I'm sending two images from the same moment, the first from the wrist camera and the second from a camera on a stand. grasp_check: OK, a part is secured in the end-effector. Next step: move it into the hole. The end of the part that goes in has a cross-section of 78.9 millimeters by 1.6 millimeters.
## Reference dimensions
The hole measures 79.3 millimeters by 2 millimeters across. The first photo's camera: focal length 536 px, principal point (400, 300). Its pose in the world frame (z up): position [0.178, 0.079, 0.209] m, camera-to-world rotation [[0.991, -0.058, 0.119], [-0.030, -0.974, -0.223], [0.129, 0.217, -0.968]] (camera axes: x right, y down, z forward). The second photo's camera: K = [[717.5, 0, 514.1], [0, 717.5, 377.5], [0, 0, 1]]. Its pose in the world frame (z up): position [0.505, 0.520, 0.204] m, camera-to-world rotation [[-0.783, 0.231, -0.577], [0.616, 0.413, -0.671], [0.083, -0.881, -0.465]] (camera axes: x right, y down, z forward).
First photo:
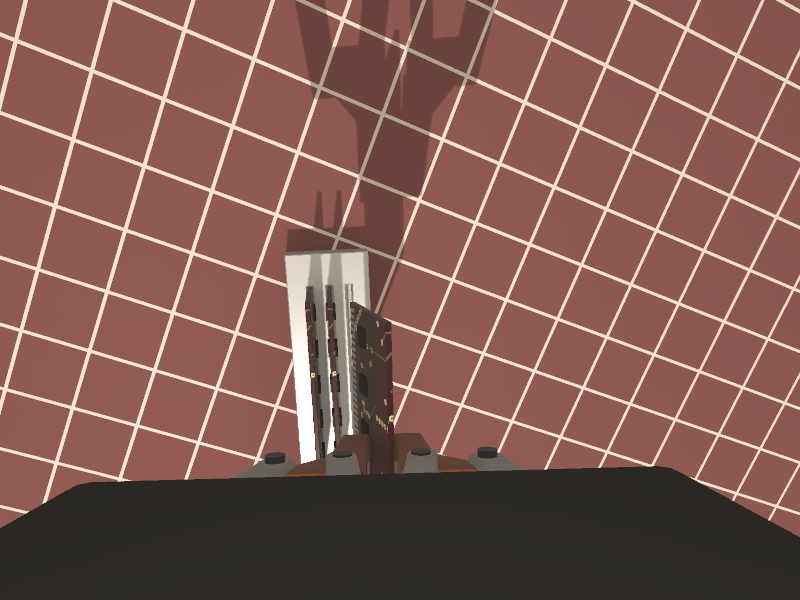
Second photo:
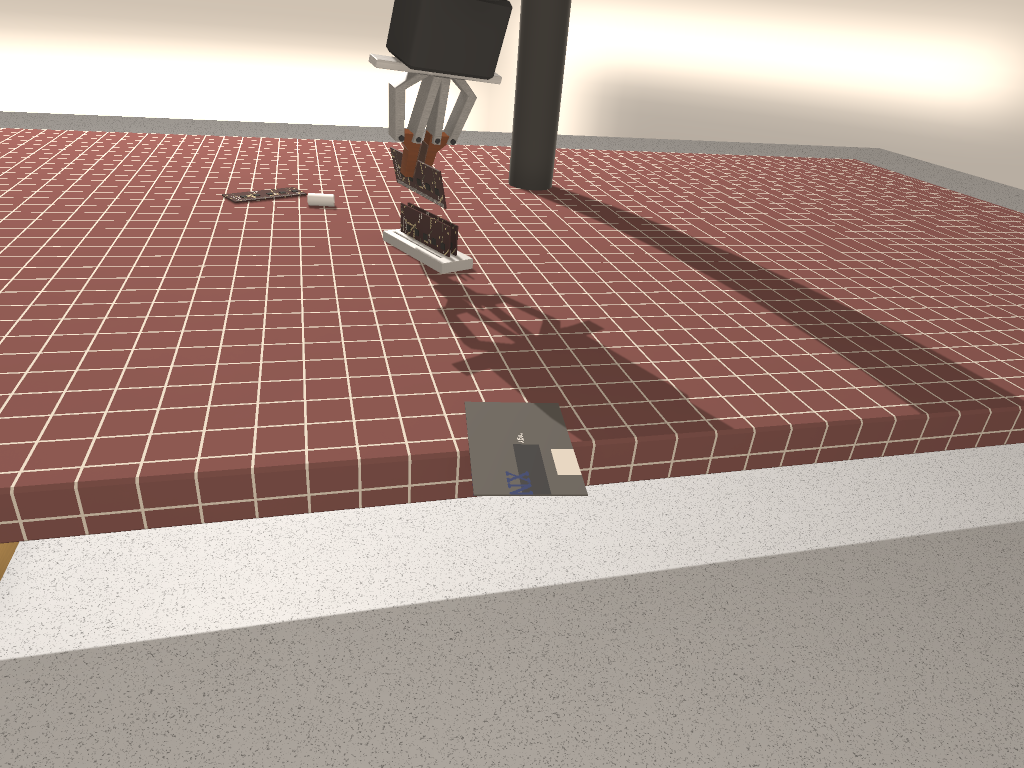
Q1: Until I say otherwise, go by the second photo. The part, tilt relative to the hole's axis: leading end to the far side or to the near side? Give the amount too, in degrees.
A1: far side, 9.4°
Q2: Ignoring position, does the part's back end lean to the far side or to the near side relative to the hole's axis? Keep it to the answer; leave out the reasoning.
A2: near side
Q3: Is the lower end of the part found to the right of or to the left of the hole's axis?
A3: right
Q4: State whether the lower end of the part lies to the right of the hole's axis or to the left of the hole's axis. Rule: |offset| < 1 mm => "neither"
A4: right
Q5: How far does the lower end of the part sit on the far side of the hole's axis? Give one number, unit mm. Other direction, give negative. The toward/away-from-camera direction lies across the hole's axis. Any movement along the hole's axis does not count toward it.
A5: -2.3
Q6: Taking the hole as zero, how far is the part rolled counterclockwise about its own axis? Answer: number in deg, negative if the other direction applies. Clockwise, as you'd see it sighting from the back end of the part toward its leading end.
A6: -1.2
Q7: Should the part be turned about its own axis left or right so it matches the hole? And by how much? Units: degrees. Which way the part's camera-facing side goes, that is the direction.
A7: right, 1.2°
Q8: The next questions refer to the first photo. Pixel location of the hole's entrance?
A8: (353, 383)
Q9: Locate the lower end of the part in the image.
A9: (356, 424)
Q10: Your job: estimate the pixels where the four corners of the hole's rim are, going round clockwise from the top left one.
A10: (346, 288), (351, 288), (360, 470), (355, 471)
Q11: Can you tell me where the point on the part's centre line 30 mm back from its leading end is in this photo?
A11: (390, 467)
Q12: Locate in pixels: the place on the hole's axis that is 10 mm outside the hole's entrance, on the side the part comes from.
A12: (355, 393)
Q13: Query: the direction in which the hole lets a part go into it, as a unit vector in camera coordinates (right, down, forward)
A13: [-0.13, -0.22, 0.97]
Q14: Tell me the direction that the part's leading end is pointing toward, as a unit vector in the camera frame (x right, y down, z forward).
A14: [-0.37, -0.16, 0.92]
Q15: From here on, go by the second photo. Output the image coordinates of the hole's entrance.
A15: (417, 244)
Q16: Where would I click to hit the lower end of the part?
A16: (420, 195)
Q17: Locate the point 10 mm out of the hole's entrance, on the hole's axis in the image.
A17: (417, 232)
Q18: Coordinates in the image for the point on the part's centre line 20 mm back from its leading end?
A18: (416, 172)
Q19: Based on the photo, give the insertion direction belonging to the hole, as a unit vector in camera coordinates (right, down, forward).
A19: [-0.08, 0.88, 0.47]
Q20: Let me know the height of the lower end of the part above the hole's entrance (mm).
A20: 43.5 mm
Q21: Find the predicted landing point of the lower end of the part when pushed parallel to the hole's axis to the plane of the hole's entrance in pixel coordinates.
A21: (419, 245)
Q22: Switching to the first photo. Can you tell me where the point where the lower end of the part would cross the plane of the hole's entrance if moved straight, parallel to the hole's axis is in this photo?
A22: (351, 375)
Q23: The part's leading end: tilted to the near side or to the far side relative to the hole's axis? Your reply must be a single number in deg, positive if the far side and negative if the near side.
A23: 1.3
